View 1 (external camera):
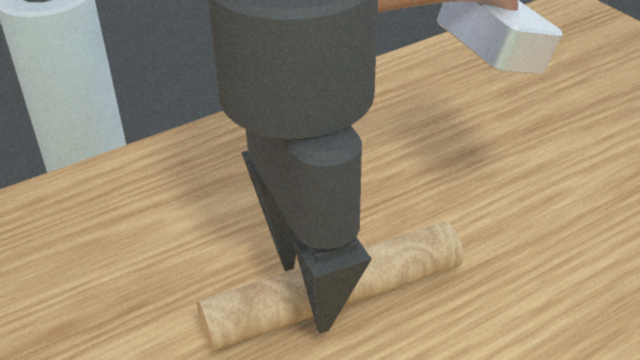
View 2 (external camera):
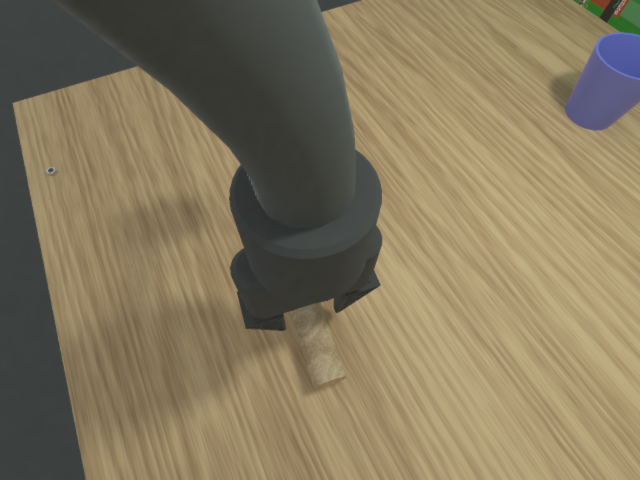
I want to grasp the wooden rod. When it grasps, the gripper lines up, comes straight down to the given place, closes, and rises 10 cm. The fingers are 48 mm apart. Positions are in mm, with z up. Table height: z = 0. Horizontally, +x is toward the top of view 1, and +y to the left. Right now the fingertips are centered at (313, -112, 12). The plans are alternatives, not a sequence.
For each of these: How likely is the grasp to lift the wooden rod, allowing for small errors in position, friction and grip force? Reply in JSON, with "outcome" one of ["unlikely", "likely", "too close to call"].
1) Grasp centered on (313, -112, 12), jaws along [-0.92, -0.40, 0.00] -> {"outcome": "likely"}
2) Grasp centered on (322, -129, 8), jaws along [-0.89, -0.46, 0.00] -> {"outcome": "likely"}
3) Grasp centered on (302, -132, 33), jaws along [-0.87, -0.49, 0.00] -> {"outcome": "unlikely"}
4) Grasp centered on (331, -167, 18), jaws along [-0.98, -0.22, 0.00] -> {"outcome": "too close to call"}
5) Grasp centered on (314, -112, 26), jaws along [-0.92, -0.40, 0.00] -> {"outcome": "unlikely"}
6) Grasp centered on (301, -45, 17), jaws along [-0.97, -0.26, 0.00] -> {"outcome": "unlikely"}
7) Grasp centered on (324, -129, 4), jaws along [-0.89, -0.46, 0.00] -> {"outcome": "likely"}
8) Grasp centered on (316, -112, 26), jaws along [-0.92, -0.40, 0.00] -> {"outcome": "unlikely"}
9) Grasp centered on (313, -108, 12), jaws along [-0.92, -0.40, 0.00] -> {"outcome": "likely"}
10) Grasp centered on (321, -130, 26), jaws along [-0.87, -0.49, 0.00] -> {"outcome": "unlikely"}
